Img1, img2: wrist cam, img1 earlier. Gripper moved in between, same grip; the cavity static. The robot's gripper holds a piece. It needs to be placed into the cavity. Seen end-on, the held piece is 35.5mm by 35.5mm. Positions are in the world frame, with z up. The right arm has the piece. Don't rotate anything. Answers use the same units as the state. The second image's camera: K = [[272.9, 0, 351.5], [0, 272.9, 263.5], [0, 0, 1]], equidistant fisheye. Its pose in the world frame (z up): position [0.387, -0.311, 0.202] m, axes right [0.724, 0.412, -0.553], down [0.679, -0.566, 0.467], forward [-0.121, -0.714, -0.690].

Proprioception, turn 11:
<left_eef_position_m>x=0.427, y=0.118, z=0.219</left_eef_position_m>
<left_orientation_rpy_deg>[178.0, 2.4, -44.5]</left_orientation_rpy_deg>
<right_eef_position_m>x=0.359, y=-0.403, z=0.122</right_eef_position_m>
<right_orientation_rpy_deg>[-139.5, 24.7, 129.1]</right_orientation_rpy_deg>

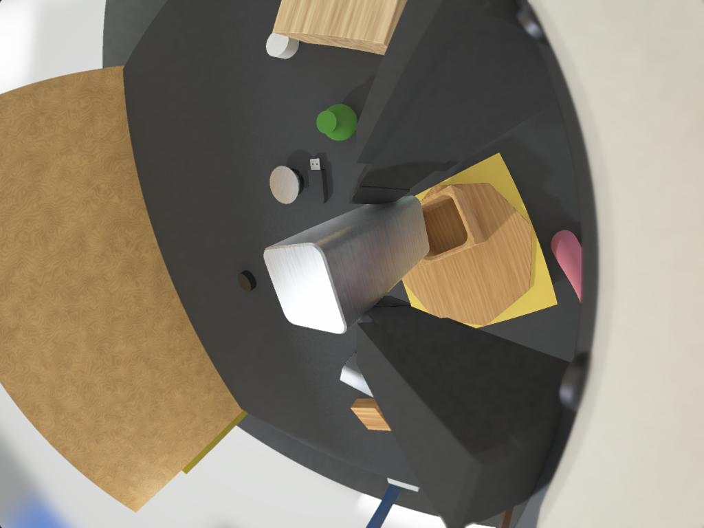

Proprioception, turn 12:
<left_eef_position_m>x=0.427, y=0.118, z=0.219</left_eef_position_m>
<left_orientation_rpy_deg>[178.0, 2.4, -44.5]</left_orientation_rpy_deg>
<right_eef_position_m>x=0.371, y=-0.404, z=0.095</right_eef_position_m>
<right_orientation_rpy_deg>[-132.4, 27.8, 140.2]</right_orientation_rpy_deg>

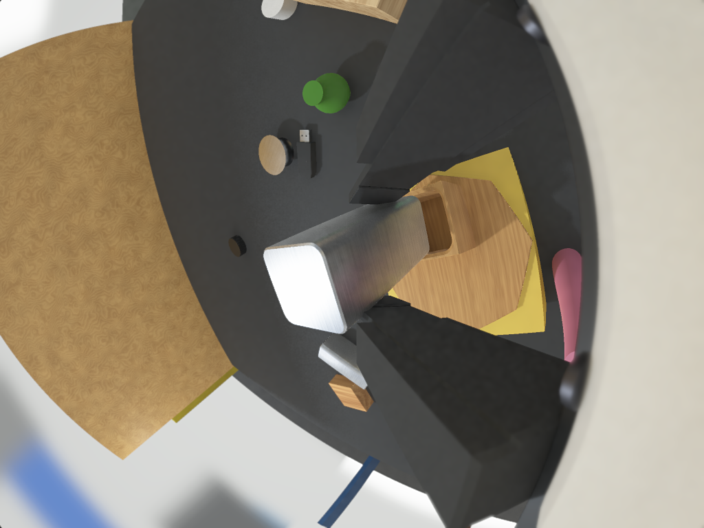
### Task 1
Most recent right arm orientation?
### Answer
[-132.4, 27.8, 140.2]
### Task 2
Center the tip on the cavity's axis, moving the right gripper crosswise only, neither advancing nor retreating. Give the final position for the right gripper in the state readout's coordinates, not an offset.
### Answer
x=0.374, y=-0.400, z=0.095
